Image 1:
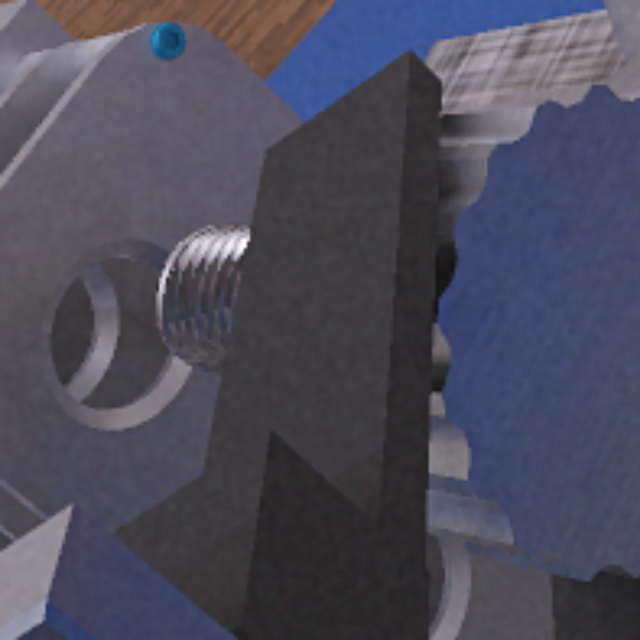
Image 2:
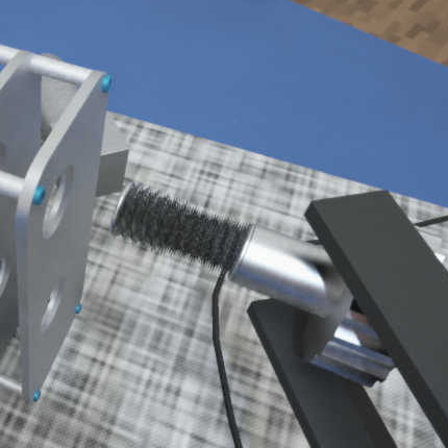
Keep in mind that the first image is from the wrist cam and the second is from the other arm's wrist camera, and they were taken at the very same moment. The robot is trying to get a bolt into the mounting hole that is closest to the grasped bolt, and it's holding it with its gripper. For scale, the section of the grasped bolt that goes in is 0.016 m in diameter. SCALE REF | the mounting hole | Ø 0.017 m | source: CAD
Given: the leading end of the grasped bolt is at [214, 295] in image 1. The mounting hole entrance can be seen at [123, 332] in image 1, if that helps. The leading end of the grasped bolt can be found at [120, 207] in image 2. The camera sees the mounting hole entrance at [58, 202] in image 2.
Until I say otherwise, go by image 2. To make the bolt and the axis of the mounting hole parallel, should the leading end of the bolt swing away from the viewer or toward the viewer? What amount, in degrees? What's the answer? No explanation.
1° toward
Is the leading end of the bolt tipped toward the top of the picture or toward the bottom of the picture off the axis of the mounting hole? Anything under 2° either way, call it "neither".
neither
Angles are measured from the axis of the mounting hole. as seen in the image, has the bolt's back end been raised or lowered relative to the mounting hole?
it's been lowered.
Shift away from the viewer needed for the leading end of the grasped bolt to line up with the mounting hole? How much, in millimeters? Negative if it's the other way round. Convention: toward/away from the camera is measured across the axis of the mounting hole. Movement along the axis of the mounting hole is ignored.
-3.2
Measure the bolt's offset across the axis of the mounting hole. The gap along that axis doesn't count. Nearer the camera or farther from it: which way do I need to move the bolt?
Nearer the camera.
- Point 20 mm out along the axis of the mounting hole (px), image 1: [210, 335]
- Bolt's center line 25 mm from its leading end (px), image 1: [335, 303]
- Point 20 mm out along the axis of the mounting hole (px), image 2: [130, 226]
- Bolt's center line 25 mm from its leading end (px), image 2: [213, 241]
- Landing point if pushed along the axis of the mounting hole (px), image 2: [66, 189]
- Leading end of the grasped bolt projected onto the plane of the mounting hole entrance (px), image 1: [148, 295]
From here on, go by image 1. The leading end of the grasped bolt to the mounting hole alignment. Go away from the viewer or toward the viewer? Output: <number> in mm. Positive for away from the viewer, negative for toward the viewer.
-2.8
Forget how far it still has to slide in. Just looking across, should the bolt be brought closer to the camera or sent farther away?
closer
